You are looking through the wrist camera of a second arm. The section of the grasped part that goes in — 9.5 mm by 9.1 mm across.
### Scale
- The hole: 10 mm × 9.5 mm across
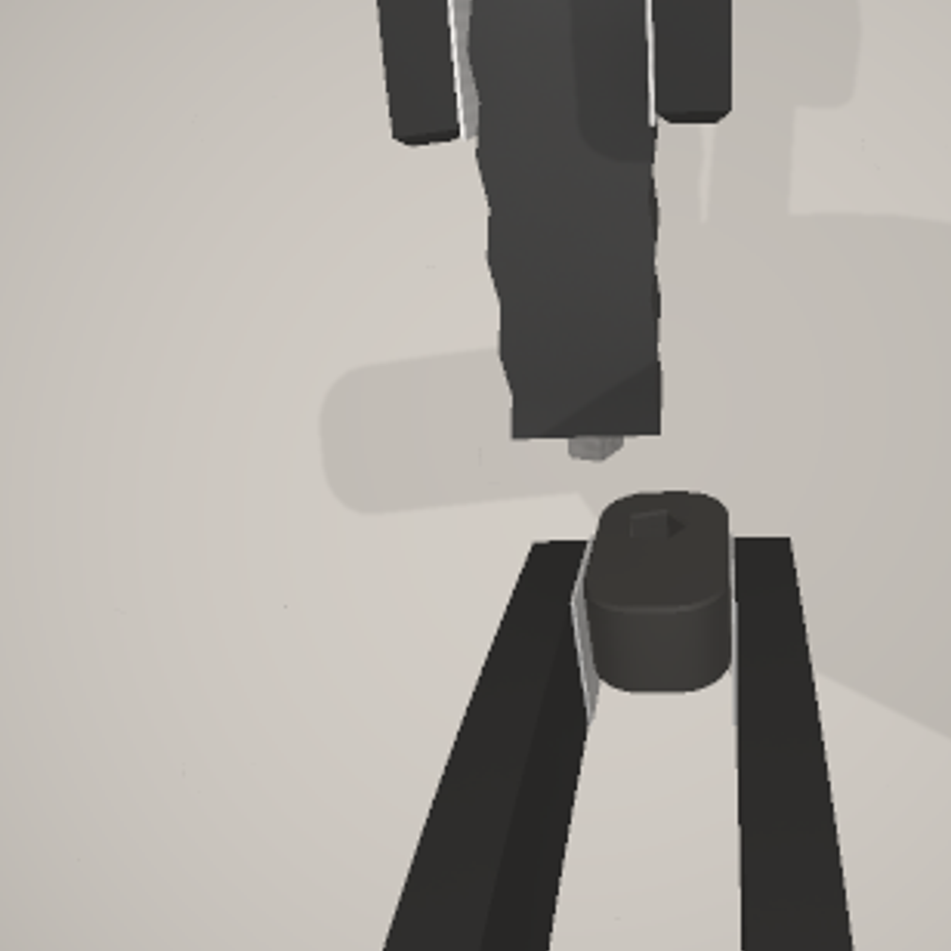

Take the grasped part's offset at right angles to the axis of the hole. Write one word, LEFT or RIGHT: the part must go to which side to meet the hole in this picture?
RIGHT

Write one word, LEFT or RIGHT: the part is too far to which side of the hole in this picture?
LEFT

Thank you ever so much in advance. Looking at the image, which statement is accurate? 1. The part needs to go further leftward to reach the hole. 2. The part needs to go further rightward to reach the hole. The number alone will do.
2

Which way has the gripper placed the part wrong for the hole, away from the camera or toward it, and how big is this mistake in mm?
Away from the camera, 8.8 mm.

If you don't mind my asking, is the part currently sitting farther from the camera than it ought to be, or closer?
farther

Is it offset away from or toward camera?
Away

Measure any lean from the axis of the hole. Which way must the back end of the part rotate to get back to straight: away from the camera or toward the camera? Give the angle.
Away from the camera, 8°

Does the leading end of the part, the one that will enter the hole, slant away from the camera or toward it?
away

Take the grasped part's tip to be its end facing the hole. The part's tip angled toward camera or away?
away
